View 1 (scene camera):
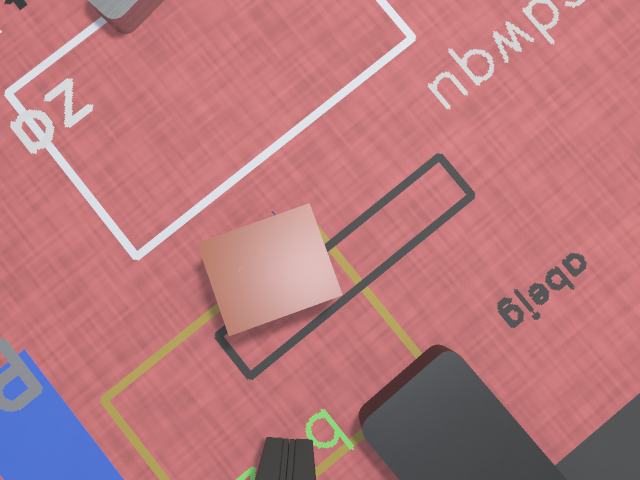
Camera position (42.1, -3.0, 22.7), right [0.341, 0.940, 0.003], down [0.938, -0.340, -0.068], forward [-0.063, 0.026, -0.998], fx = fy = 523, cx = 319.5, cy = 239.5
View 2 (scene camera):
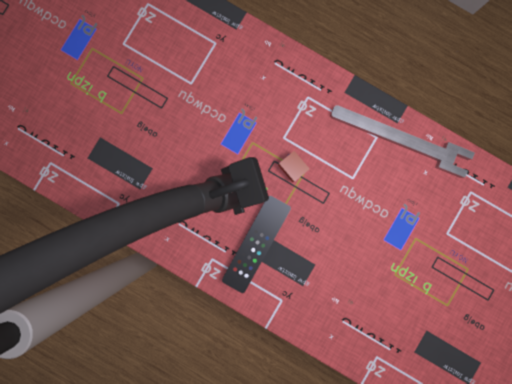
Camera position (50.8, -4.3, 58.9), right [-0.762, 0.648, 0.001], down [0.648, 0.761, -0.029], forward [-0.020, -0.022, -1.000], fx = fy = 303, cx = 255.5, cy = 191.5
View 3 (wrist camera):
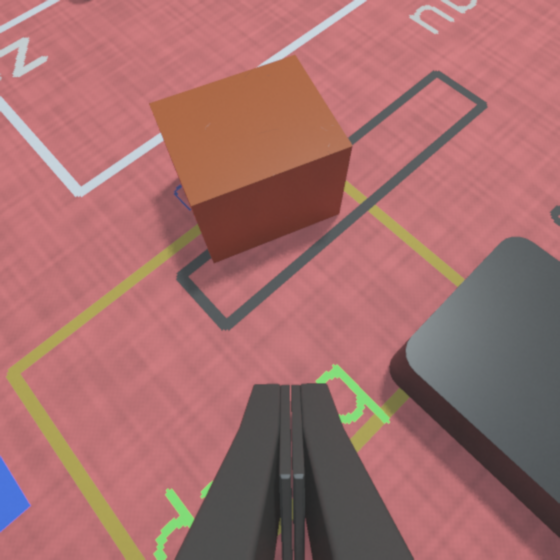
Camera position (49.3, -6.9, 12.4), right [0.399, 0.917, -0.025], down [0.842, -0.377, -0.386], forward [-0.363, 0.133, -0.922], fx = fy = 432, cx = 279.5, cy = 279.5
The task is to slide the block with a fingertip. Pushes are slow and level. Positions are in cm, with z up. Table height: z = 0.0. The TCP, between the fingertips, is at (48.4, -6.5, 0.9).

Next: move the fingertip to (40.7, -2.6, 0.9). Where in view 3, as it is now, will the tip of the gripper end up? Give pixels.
(304, 146)

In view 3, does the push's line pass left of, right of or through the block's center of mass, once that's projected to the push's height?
Right of it

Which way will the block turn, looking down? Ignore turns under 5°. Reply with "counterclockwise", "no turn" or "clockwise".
counterclockwise

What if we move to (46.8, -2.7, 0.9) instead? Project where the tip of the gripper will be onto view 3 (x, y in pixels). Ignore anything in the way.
(391, 307)

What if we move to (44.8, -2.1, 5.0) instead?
(413, 150)

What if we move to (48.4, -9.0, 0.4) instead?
(204, 463)
